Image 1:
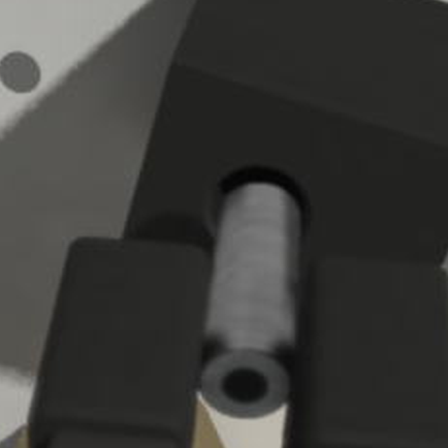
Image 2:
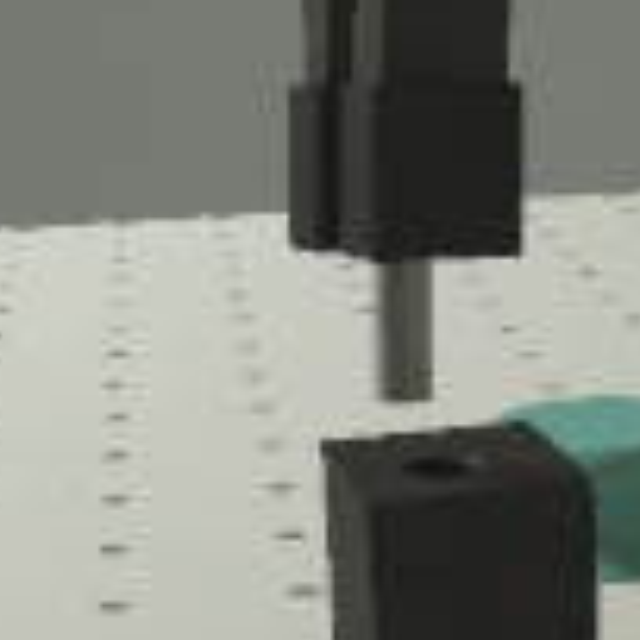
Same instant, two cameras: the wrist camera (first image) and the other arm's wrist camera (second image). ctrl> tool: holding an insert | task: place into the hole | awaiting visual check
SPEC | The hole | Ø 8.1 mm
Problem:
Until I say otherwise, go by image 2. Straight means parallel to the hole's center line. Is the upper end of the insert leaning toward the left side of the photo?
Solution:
No

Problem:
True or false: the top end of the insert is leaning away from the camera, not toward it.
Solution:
True

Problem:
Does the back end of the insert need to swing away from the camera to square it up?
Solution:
No

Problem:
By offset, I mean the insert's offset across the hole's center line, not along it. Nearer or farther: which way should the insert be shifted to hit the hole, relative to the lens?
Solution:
Farther

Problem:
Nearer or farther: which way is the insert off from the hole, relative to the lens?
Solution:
Nearer

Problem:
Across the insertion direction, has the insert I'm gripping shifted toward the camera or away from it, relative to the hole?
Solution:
It has shifted toward the camera.

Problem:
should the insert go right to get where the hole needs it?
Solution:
yes

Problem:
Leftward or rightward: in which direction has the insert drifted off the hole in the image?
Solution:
Leftward
